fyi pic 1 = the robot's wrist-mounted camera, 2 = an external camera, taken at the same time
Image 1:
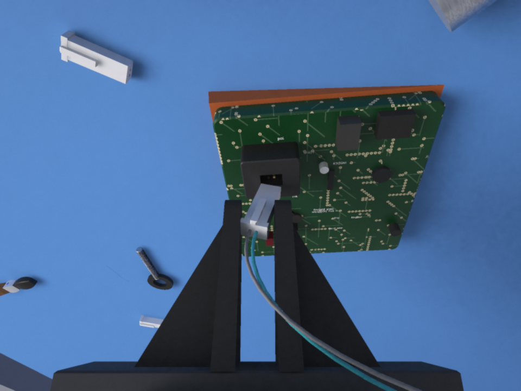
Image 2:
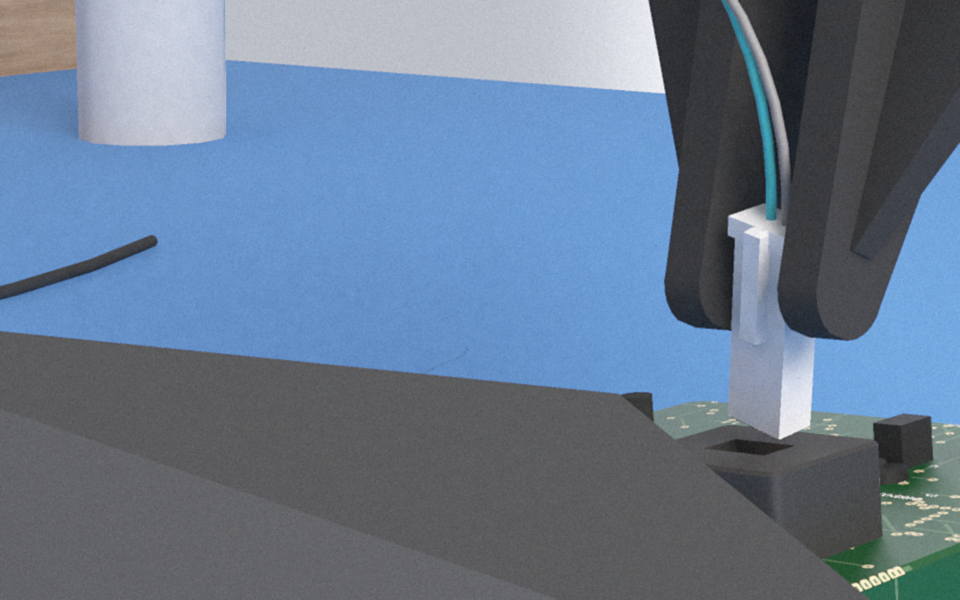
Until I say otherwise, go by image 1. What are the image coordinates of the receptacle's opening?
[271, 180]
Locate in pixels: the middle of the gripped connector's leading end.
[271, 190]
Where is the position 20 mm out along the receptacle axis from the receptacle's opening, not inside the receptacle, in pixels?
[272, 224]
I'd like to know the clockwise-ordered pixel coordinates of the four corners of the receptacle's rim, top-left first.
[259, 175], [282, 173], [282, 185], [261, 186]
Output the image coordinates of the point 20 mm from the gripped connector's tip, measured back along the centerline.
[254, 227]
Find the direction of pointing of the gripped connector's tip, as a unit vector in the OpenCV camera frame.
[0.27, -0.57, 0.77]
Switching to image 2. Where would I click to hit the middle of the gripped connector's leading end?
[768, 422]
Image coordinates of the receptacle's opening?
[749, 447]
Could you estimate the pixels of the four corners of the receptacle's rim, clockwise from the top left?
[703, 448], [736, 438], [796, 445], [763, 455]
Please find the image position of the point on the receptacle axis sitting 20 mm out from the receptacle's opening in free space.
[737, 248]
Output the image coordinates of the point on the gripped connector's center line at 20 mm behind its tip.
[777, 239]
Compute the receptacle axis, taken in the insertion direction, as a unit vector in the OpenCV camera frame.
[0.08, 0.99, 0.13]
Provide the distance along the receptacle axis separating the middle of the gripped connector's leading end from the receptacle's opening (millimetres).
2 mm
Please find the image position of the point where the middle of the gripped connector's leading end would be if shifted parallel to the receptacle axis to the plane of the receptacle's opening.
[769, 442]
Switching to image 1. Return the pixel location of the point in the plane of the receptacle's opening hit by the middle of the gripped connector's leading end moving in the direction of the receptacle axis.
[270, 186]
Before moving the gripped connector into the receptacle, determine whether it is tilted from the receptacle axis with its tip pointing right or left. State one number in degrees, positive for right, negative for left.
15
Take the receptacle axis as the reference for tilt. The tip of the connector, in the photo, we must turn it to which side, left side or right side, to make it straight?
left
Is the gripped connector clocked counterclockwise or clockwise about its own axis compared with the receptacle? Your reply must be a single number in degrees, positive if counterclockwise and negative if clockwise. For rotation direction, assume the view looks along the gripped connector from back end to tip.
-5
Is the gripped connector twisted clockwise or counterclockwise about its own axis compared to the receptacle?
clockwise
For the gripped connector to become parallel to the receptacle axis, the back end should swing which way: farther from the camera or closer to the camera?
farther
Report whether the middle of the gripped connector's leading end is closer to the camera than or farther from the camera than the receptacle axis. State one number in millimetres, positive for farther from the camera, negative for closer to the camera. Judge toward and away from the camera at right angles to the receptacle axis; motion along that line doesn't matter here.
3
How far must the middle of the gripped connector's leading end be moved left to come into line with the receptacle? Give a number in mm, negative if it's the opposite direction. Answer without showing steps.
0
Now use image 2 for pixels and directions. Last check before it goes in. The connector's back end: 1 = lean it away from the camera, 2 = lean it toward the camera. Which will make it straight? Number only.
1
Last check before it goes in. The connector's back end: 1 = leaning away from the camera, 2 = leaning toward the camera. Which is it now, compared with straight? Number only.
2
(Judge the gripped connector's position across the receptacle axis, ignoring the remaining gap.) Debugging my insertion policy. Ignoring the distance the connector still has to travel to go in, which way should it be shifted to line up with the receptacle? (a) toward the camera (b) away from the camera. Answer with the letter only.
a
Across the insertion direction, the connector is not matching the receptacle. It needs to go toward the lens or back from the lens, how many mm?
Toward the lens, 2 mm.
